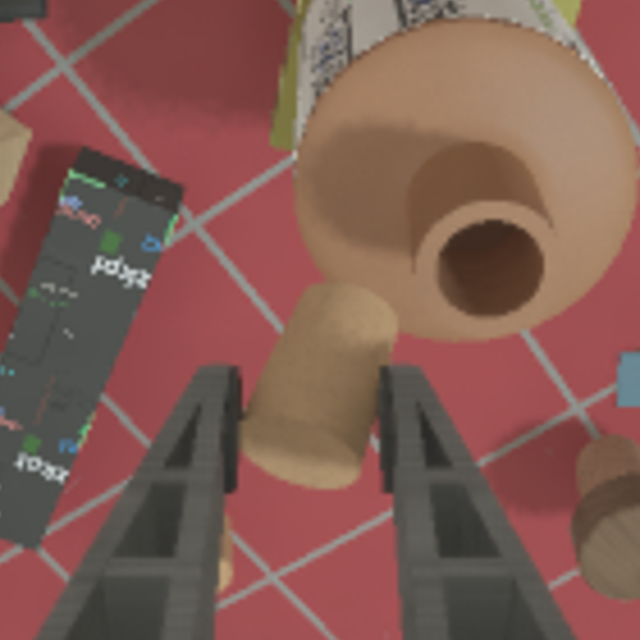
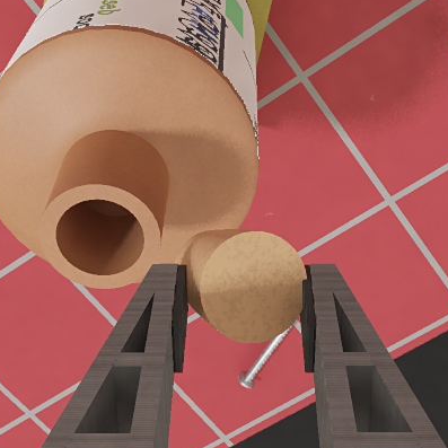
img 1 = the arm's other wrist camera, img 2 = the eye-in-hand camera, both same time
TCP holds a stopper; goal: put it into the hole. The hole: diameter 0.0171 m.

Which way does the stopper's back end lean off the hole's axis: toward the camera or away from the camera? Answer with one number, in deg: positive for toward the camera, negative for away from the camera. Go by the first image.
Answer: -22

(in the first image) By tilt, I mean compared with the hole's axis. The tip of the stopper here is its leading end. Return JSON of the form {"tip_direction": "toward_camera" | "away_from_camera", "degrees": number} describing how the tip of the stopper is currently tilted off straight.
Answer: {"tip_direction": "toward_camera", "degrees": 22}

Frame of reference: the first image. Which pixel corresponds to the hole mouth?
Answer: (490, 269)

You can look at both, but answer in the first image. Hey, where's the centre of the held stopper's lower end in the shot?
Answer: (348, 314)

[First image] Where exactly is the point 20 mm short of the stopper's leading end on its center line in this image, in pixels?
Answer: (306, 427)

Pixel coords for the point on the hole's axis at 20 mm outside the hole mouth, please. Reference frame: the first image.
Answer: (507, 333)

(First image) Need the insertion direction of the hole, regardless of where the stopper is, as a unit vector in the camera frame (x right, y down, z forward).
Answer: [0.00, -0.51, 0.86]

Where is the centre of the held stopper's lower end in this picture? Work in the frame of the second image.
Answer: (213, 270)

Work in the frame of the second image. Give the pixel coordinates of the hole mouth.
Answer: (100, 238)

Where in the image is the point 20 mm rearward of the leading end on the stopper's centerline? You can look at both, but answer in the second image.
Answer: (246, 284)

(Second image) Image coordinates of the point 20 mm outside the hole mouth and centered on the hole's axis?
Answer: (85, 295)

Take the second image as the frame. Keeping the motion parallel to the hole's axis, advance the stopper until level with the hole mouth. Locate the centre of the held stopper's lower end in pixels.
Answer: (214, 234)

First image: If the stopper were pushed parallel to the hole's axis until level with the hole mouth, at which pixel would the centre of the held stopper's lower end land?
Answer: (347, 274)
